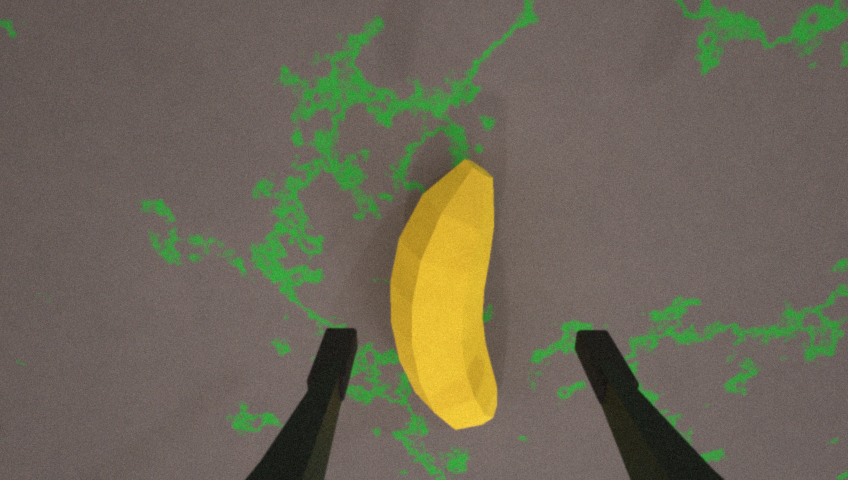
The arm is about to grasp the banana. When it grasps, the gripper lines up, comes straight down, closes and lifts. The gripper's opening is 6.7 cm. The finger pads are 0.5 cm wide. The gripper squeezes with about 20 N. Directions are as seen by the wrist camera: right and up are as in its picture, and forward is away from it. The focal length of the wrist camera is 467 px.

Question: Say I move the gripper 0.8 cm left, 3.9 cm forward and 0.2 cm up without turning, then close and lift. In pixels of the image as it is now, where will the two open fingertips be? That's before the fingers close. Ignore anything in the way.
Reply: (349, 311) and (521, 312)

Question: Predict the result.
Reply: It's held firmly, and lifts cleanly.

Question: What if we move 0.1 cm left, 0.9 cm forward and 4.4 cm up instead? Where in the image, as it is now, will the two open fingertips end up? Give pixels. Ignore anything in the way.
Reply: (356, 198) and (562, 199)

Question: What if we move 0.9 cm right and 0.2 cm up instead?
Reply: (387, 332) and (604, 334)

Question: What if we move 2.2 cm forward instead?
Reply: (366, 324) and (554, 326)

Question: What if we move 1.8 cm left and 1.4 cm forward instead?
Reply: (310, 329) and (508, 331)

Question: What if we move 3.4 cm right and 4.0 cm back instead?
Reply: (485, 374) and (787, 378)
